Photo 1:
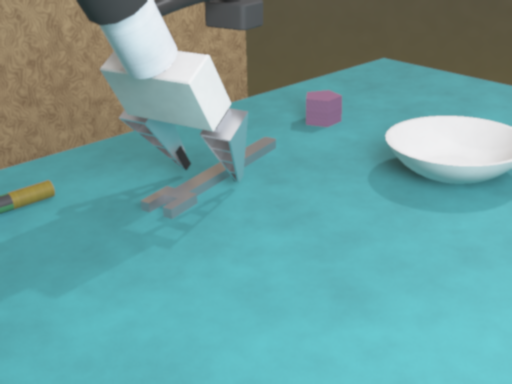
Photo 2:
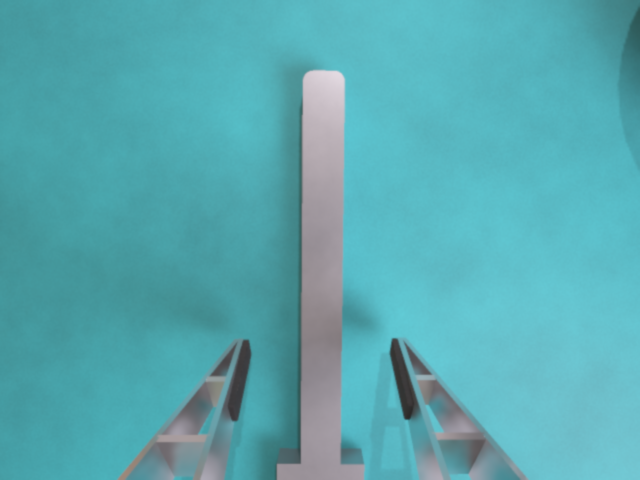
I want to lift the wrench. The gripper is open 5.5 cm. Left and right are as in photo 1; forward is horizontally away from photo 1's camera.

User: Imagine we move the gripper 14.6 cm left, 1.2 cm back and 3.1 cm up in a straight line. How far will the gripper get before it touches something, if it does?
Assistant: All the way
